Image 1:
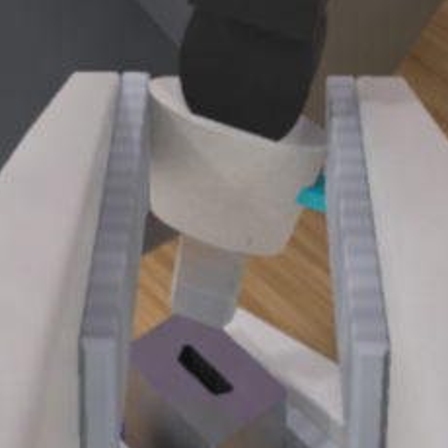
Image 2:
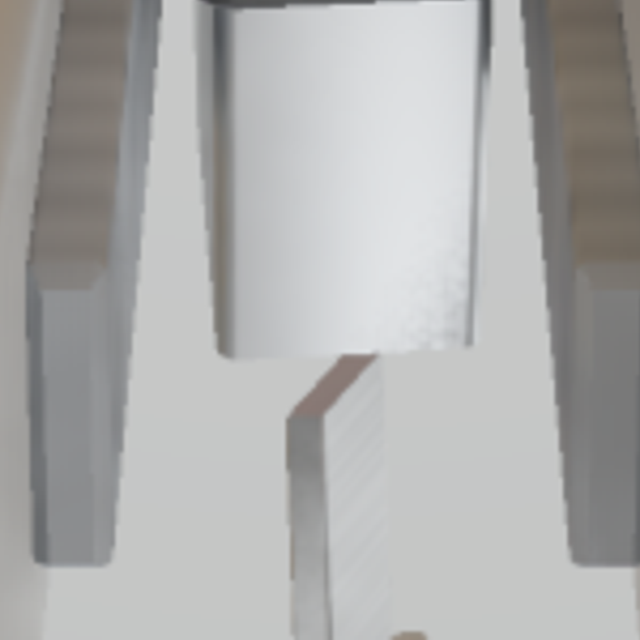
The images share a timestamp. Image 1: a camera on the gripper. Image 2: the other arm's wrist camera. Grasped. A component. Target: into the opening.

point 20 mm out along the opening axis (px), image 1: (202, 226)
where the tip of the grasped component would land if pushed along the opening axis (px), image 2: (340, 211)
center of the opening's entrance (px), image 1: (203, 371)
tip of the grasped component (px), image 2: (338, 379)
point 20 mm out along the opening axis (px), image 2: (327, 614)
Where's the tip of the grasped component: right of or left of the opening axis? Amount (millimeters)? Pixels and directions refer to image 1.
0 mm
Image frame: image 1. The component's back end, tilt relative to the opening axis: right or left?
right
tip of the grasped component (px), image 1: (198, 315)
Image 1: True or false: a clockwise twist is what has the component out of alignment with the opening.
False
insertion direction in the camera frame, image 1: [-0.01, 0.83, 0.55]
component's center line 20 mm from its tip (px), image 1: (223, 193)
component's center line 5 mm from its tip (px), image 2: (342, 496)
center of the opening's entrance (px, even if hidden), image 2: (332, 215)
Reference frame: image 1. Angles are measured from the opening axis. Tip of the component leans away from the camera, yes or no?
Yes
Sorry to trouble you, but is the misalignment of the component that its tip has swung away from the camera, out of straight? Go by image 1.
Yes
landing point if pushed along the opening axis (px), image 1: (199, 372)
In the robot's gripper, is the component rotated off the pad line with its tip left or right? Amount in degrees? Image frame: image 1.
6° left
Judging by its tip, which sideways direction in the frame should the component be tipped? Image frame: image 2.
Right
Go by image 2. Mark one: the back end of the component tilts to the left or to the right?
right
